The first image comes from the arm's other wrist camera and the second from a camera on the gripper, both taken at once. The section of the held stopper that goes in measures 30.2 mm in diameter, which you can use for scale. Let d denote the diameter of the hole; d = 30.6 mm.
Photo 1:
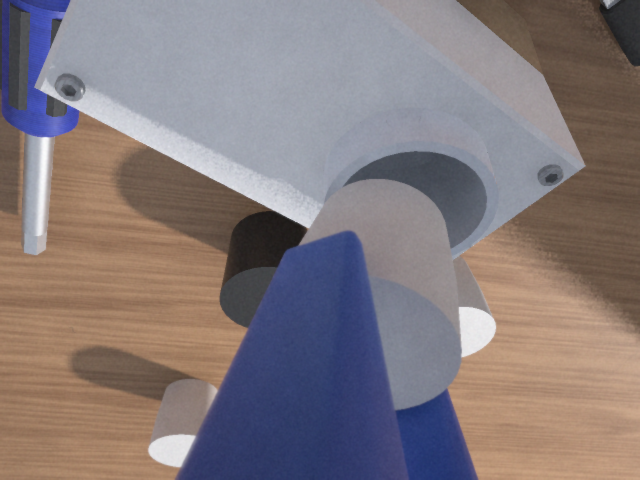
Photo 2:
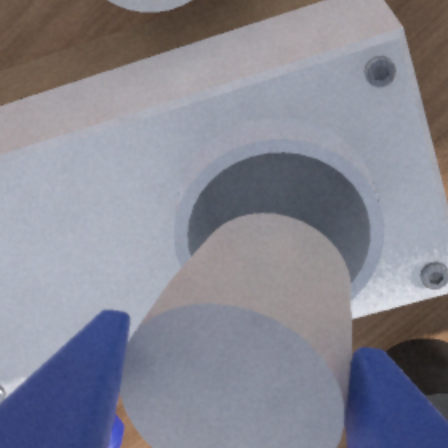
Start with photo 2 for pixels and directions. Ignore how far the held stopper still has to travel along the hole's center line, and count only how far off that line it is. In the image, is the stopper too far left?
Yes
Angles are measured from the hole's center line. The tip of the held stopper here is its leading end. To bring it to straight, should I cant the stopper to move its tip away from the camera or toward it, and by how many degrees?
Tip away from the camera, 2°
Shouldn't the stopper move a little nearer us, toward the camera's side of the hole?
Yes
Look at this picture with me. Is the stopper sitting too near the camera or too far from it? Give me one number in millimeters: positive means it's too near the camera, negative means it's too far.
-6.3 mm
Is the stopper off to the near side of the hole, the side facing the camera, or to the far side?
far
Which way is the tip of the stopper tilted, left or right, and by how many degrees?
Right, 14 degrees
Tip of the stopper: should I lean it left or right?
Left.
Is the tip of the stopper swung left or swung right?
It's swung right.
